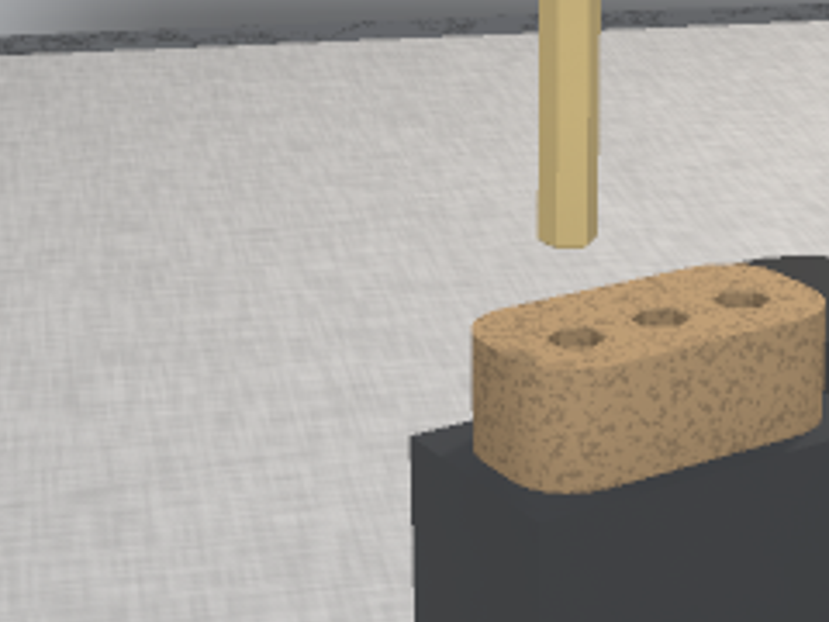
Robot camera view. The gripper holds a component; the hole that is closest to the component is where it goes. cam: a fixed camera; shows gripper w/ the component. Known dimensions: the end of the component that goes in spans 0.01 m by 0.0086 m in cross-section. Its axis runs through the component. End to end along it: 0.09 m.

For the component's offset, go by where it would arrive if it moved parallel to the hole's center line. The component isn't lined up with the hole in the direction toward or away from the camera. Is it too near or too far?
Too far

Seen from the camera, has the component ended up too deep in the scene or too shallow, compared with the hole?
Too deep

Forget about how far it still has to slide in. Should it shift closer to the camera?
Yes

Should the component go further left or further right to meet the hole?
right

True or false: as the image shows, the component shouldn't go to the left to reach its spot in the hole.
True

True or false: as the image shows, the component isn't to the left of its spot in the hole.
False
